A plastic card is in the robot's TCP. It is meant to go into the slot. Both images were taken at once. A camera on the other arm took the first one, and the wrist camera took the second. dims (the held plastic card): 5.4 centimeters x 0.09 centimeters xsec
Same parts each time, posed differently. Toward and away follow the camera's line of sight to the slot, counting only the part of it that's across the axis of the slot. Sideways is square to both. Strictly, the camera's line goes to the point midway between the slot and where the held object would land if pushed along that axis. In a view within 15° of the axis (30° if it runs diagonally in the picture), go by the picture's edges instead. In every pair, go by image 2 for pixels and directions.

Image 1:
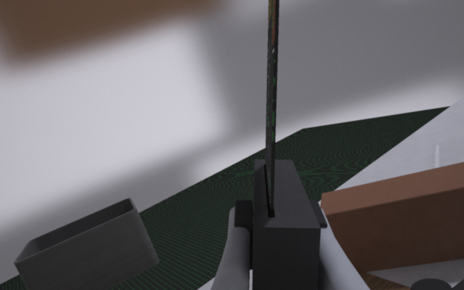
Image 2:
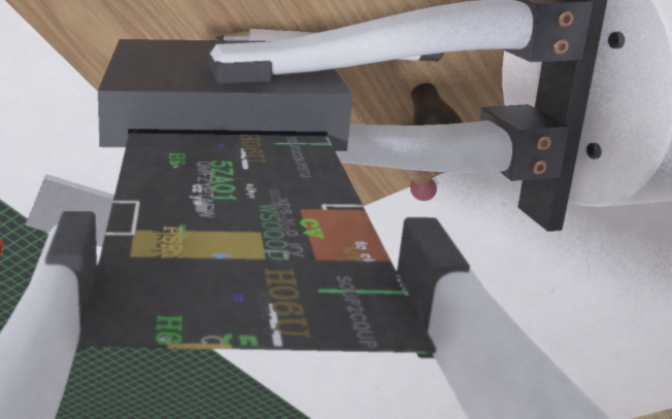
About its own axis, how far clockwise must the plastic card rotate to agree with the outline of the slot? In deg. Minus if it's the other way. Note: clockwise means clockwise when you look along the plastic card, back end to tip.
0.0
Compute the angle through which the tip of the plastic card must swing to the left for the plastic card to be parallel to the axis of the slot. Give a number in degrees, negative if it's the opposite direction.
0.0
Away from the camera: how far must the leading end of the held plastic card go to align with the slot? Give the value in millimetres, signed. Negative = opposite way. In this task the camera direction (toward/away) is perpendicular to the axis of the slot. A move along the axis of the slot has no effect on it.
0.0
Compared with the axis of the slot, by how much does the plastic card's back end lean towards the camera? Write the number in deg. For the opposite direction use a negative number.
0.0
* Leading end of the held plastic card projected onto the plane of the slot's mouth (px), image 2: (227, 133)

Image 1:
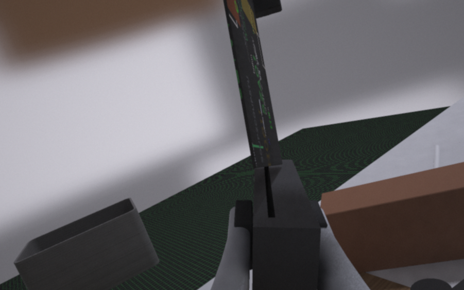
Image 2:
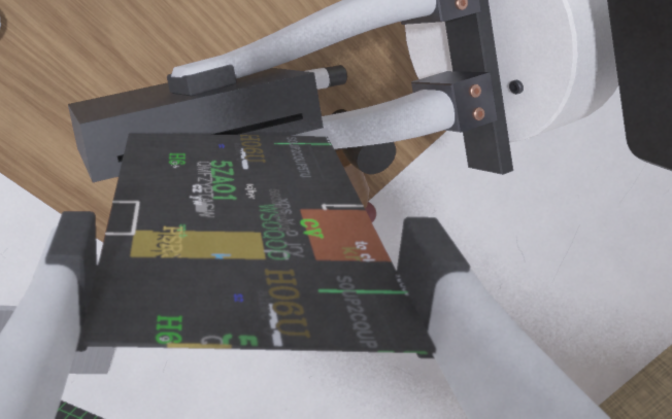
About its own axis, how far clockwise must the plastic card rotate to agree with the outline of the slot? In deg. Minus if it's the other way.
-10.2
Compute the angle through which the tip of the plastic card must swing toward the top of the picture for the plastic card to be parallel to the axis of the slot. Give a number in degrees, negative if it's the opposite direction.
-18.4
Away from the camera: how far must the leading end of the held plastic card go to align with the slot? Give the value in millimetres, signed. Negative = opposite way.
-1.4
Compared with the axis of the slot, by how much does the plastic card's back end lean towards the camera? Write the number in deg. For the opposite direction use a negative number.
5.6
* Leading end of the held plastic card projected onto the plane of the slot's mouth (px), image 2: (220, 132)

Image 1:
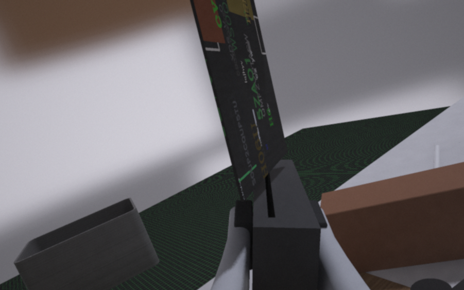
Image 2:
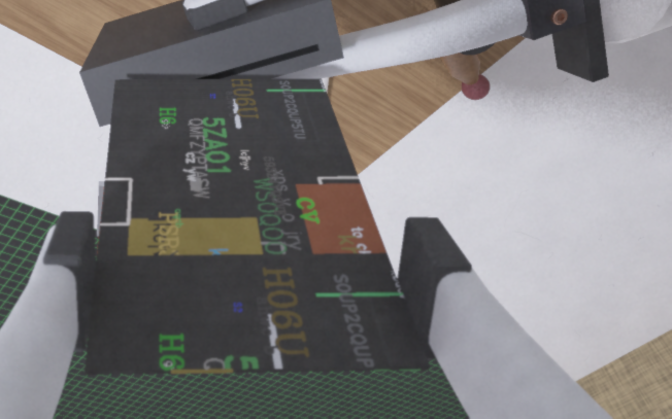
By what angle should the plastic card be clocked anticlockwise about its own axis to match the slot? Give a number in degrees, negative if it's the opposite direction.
17.6
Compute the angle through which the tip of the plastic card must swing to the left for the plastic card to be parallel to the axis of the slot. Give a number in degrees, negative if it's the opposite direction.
0.0
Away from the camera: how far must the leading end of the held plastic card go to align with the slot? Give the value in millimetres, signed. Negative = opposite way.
0.3
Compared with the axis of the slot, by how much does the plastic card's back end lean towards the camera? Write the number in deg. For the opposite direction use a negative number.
-14.2
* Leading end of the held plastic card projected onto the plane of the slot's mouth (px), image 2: (217, 75)
